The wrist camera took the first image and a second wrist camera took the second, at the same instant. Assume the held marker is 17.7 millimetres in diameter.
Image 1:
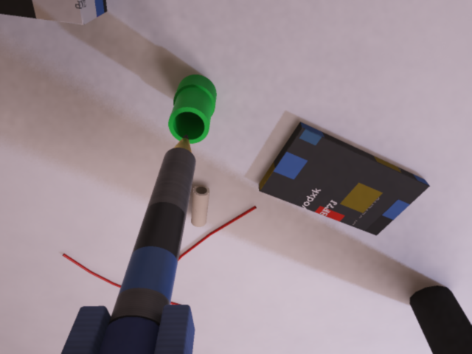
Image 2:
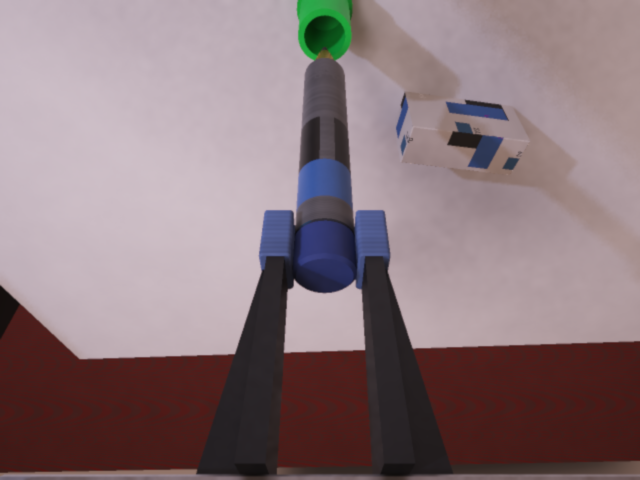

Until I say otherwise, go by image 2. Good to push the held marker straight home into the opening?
Yes. It's lined up and straight, so slide it straight in.
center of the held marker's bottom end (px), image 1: (186, 135)
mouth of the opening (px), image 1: (188, 126)
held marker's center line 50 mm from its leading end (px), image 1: (173, 186)
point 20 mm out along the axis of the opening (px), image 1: (184, 141)
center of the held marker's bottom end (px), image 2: (324, 48)
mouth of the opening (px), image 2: (324, 36)
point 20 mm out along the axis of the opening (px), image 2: (324, 55)
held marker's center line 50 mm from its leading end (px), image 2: (324, 105)
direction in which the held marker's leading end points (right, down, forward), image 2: [0.00, -0.75, 0.67]
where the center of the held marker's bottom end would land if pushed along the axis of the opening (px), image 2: (324, 36)
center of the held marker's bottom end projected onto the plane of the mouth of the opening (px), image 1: (188, 126)

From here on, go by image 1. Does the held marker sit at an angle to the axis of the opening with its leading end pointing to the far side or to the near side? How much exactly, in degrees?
0°

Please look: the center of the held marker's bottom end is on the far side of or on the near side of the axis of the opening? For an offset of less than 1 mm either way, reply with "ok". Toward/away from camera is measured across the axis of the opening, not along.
ok
